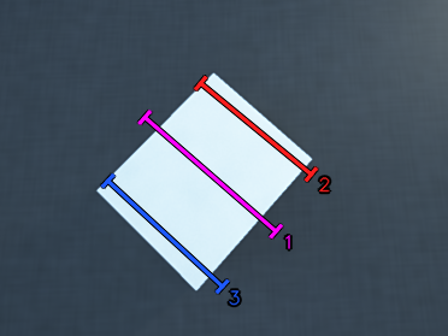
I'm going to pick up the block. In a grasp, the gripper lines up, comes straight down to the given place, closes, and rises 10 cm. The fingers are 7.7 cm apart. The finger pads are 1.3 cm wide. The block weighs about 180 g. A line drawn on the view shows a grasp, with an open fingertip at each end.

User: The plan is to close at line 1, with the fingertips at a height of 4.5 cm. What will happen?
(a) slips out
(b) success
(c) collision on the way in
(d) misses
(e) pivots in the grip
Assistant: b
